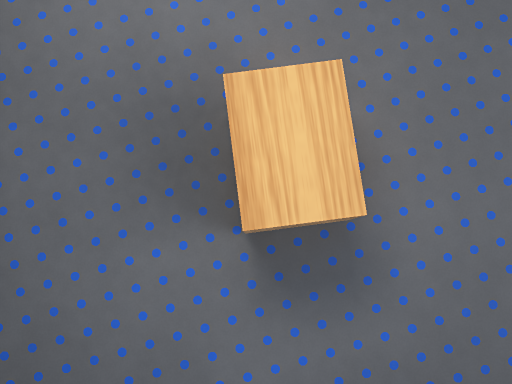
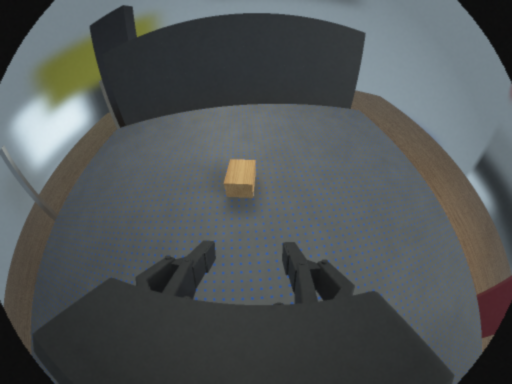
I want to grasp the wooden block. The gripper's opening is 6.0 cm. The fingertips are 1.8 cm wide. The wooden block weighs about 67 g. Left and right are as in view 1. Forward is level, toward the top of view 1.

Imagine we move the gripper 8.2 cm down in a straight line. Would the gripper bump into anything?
No.
